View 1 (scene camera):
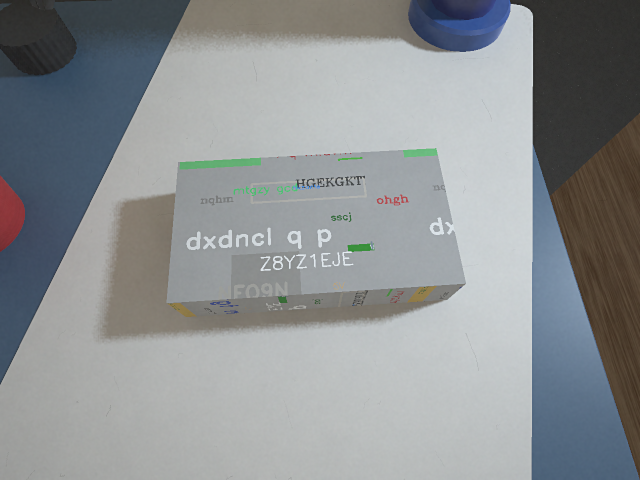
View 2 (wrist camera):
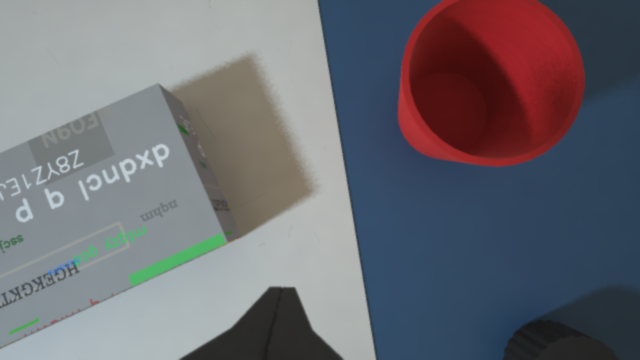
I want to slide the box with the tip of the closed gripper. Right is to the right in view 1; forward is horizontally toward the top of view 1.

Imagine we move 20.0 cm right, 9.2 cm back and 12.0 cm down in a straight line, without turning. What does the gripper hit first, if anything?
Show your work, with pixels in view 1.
Path of the gripper's tip: [42, 8] to [423, 274]
Height above the table: 13.6 cm to 1.6 cm
After 20.5 cm, a finger hits the box at [372, 236].
Answer: The box
